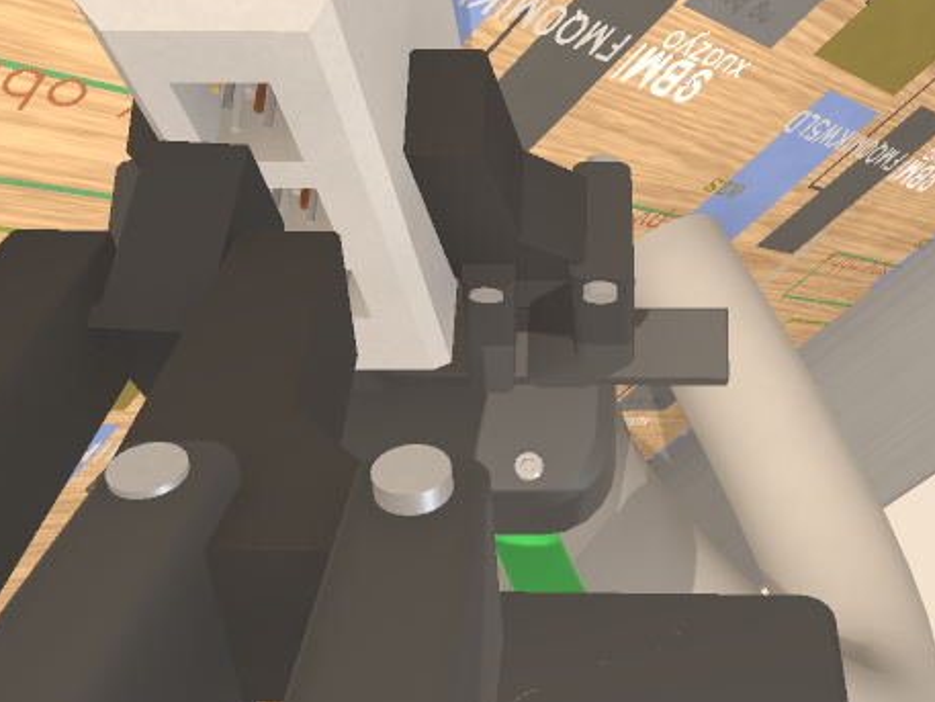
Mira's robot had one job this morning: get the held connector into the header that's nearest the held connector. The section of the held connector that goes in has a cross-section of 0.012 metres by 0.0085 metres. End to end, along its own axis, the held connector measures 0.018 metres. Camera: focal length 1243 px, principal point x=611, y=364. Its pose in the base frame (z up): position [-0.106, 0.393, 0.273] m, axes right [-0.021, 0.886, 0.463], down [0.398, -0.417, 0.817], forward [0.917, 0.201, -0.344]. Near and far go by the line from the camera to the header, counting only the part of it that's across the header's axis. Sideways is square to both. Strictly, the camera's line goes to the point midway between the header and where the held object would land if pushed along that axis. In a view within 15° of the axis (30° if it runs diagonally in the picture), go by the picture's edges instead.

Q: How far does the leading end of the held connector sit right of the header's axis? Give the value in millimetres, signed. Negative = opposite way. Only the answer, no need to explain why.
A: -0.8

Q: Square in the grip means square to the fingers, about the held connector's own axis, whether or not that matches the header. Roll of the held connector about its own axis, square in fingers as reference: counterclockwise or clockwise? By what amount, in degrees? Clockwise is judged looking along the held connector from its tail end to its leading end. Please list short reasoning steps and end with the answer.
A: Across its leading end, its midline runs from x=172, y=179 to x=268, y=184
Square in the fingers, that would run from x=172, y=179 to x=268, y=184
So it's rolled about 0°
So: 0°

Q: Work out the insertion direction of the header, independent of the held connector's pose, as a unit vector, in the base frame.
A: [0.01, 0.48, -0.88]

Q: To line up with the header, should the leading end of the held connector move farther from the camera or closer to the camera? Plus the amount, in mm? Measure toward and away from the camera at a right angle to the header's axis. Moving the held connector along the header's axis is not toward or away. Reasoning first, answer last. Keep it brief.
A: Leading end at x=220, y=181, header at x=239, y=124
Gap along the axis ≈ 7.6 mm
Pushed straight in, it lands at x=232, y=109
Its miss has a component of 13.2 px closer to the camera
Scale that way ≈ 6.11 px/mm
Offset = 13.2 / 6.11 = 2.2 mm
So: 2.2 mm farther

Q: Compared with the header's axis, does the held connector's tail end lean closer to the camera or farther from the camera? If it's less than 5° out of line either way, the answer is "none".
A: none

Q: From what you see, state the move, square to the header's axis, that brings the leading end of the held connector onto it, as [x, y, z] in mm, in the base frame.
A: [2.3, 0.1, 0.0]

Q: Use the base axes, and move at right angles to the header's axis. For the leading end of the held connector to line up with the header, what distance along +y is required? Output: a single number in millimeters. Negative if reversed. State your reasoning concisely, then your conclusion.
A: Move right ≈ 0.8 mm, along [0.33, 0.83, 0.45]
Move farther from the camera ≈ 2.2 mm, along [0.94, -0.29, -0.15]
y: 0.8 × 0.83 + 2.2 × -0.29 = 0.0 mm
So: 0.0

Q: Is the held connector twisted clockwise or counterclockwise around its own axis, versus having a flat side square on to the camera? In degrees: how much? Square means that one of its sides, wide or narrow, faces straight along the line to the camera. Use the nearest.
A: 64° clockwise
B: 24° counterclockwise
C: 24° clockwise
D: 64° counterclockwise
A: B

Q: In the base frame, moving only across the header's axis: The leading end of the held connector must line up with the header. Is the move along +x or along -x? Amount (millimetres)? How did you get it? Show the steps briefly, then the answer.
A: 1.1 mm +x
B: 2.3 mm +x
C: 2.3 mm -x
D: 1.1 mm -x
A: Move right ≈ 0.8 mm, along [0.33, 0.83, 0.45]
Move farther from the camera ≈ 2.2 mm, along [0.94, -0.29, -0.15]
x: 0.8 × 0.33 + 2.2 × 0.94 = 2.3 mm
So: B
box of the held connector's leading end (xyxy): [148, 137, 285, 221]
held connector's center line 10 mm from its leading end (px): x=195, y=281
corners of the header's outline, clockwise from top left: x=168, y=83, x=269, y=83, x=304, y=162, x=212, y=161
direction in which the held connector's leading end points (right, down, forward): [0.07, -0.89, 0.44]
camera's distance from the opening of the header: 12.0 cm
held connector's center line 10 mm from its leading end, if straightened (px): x=203, y=283
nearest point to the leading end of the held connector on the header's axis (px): x=228, y=195
